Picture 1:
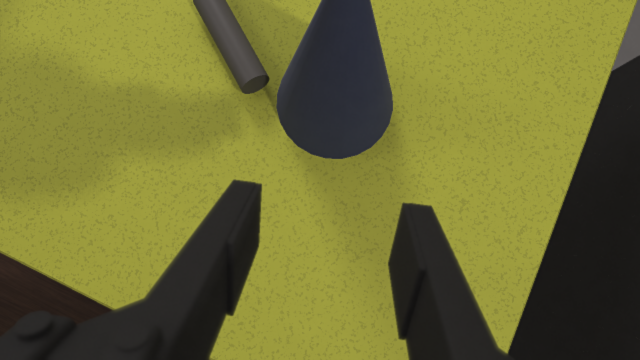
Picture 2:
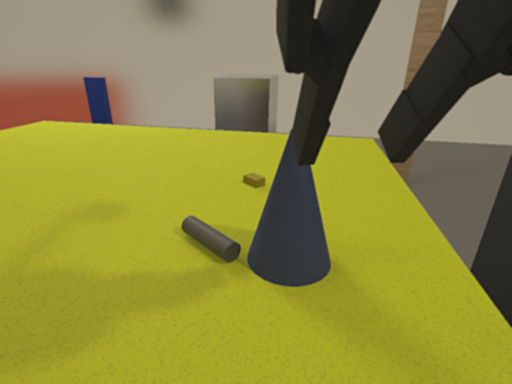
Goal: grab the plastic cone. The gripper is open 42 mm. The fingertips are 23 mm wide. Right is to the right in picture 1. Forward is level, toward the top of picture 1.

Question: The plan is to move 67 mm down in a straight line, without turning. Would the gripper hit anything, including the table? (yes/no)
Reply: no
